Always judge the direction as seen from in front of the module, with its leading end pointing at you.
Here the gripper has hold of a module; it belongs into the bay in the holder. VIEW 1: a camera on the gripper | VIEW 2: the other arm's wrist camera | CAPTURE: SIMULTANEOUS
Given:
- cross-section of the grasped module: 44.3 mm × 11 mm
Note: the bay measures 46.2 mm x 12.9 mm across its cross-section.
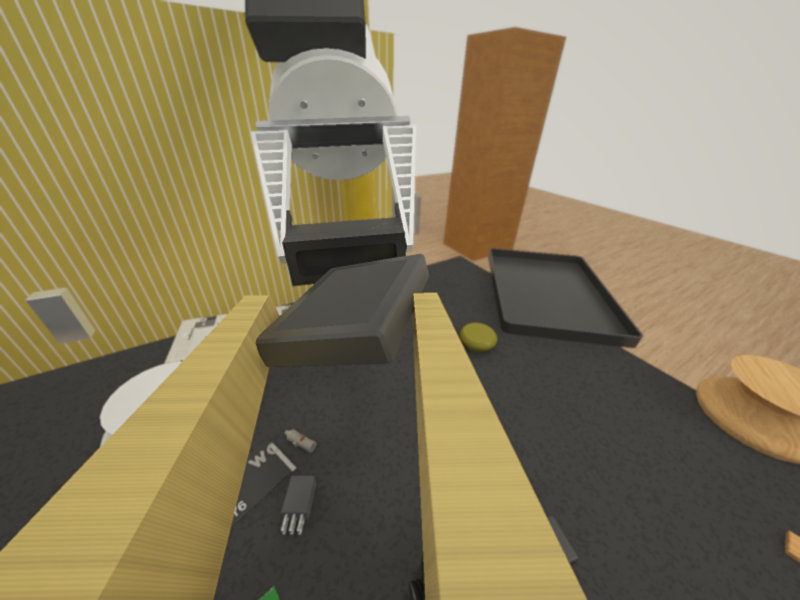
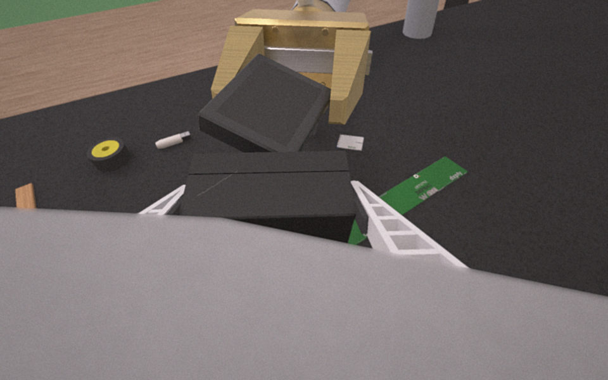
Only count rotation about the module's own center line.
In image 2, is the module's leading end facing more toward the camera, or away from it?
Toward
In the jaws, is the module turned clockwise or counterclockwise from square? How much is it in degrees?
16° clockwise
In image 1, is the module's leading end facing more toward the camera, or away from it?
Away
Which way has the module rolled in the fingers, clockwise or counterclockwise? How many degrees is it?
16° clockwise
